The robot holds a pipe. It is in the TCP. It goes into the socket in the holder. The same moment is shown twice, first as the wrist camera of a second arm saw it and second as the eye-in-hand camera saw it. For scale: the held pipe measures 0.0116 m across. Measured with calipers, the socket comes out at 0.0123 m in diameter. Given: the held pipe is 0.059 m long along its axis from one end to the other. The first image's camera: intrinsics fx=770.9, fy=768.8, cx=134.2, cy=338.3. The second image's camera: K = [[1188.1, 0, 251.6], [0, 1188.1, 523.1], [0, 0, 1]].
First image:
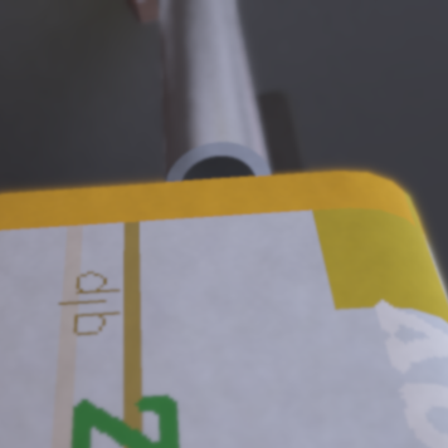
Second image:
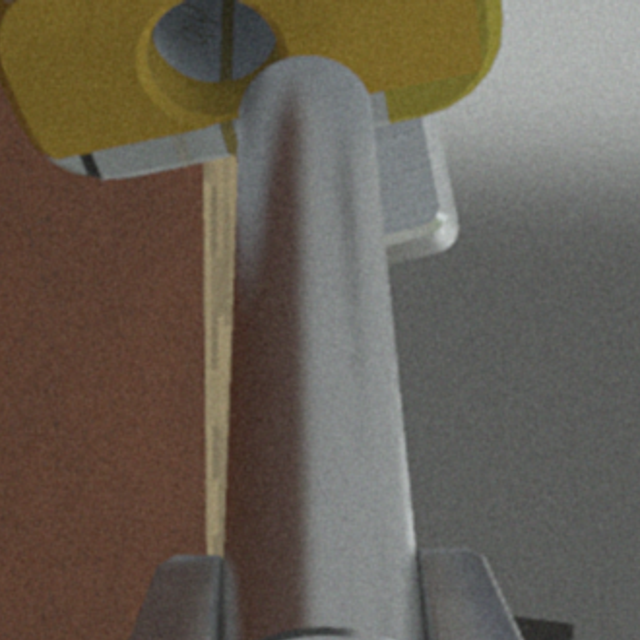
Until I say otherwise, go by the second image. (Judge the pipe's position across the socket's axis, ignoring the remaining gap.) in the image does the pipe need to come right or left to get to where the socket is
left

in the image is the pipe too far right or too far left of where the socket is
too far right
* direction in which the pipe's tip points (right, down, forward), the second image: [0.01, -0.76, 0.65]

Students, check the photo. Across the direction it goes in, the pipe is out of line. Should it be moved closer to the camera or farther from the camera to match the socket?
Farther

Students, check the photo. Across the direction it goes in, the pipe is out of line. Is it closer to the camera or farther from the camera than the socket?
Closer
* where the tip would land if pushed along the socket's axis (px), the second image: (303, 56)
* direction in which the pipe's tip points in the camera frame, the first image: [-0.01, 0.72, -0.70]
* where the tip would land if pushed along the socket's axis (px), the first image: (225, 248)
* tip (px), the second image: (305, 119)
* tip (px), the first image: (218, 188)
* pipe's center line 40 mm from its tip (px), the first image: (199, 29)
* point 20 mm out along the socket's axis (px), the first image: (142, 144)

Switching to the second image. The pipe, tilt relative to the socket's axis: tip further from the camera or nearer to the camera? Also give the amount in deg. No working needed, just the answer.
further, 4°

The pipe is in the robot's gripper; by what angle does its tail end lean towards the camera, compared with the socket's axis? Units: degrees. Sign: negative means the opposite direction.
4
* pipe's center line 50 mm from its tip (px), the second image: (319, 568)

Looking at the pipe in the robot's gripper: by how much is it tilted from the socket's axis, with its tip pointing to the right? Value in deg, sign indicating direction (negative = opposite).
1
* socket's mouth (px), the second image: (212, 64)
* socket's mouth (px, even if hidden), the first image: (144, 262)

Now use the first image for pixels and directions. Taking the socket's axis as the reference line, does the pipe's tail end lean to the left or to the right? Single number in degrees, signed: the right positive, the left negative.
0
